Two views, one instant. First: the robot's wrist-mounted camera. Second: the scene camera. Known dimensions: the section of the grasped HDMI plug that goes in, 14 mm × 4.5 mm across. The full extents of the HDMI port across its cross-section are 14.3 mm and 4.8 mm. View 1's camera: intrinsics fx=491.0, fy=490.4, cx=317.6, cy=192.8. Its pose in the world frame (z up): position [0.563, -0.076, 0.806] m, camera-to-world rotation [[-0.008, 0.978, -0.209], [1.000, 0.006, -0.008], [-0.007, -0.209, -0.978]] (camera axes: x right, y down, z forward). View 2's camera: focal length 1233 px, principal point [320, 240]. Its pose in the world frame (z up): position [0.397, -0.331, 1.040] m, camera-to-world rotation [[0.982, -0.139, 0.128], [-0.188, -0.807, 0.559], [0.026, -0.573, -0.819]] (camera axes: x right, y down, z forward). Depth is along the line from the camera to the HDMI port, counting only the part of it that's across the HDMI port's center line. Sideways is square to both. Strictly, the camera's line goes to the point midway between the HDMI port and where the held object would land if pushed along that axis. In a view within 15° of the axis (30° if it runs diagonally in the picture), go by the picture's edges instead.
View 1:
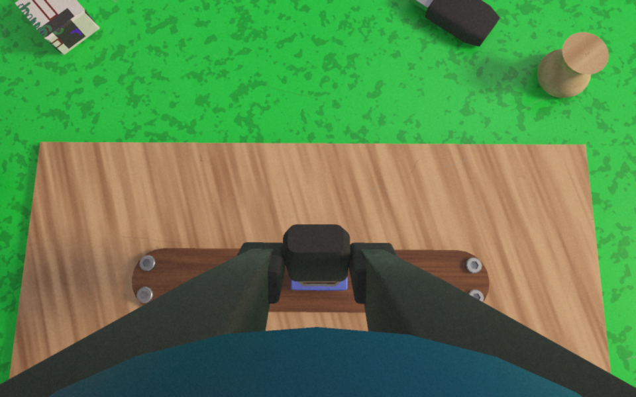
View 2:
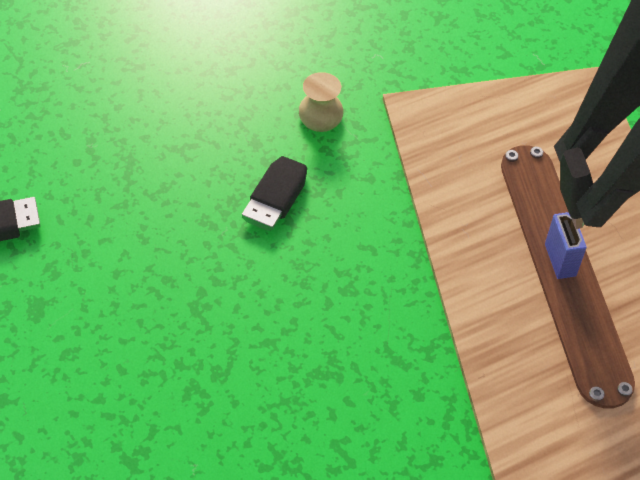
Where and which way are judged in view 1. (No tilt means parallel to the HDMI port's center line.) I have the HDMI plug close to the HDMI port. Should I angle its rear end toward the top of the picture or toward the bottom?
Bottom
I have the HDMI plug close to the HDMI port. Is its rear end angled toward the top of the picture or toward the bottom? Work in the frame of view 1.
Top
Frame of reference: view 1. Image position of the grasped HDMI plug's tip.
[319, 274]
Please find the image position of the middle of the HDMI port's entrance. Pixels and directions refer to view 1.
[319, 276]
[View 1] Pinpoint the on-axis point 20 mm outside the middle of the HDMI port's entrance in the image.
[318, 273]
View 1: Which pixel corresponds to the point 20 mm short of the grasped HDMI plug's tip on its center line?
[317, 255]
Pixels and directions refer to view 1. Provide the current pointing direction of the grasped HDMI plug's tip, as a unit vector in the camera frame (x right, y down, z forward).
[0.02, 0.40, 0.92]
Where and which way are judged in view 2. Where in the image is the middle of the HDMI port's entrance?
[570, 230]
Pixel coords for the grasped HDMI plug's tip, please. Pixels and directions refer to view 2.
[575, 213]
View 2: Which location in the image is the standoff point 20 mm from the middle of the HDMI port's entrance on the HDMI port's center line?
[580, 199]
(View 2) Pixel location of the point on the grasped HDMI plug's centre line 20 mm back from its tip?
[576, 184]
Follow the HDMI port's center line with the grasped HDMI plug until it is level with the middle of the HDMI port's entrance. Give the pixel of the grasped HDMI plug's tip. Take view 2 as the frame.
[570, 230]
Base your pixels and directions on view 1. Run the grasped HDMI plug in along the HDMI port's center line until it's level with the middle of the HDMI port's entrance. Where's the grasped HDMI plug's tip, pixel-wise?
[319, 276]
